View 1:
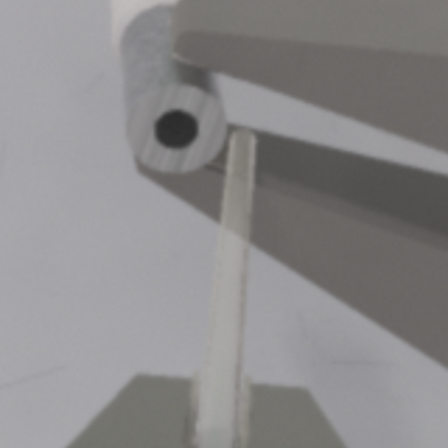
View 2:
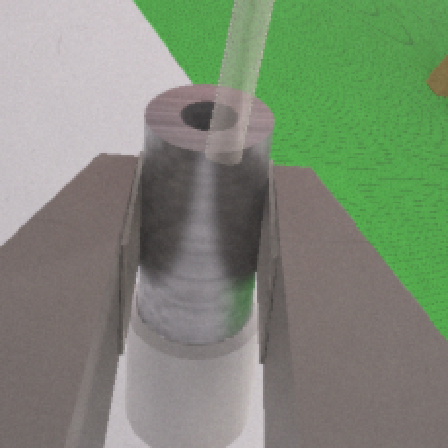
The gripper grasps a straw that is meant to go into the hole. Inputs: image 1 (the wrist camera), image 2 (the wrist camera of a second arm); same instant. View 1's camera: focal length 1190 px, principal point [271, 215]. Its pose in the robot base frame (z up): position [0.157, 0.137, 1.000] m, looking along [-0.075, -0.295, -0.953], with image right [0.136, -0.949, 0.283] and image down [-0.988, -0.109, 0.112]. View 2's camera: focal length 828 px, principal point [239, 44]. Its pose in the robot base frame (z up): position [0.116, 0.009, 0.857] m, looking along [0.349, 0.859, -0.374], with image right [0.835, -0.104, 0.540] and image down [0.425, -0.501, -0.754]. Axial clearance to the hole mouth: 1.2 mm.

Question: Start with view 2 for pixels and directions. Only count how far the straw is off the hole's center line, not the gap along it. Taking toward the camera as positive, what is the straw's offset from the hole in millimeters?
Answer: 10.8 mm

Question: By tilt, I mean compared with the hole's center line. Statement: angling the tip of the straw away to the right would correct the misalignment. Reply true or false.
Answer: true

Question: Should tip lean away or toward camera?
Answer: away

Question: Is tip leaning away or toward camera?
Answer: toward

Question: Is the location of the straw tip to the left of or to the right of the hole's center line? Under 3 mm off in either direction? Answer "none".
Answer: none

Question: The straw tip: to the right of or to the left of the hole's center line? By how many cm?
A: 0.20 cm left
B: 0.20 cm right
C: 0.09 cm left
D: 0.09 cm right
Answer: B
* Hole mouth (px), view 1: [176, 129]
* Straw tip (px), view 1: [242, 140]
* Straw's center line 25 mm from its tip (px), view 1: [237, 200]
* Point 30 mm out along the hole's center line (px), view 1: [189, 233]
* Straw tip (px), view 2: [222, 157]
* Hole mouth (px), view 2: [209, 115]
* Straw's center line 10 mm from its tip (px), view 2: [239, 75]
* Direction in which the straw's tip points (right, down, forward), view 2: [-0.19, 0.95, 0.26]
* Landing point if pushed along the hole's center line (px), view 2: [222, 165]
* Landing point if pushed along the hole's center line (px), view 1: [242, 137]

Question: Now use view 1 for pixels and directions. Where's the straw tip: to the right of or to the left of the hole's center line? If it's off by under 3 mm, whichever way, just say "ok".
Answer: Right

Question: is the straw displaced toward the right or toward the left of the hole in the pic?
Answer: toward the right

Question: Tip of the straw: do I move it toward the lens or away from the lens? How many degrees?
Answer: Toward the lens, 11°
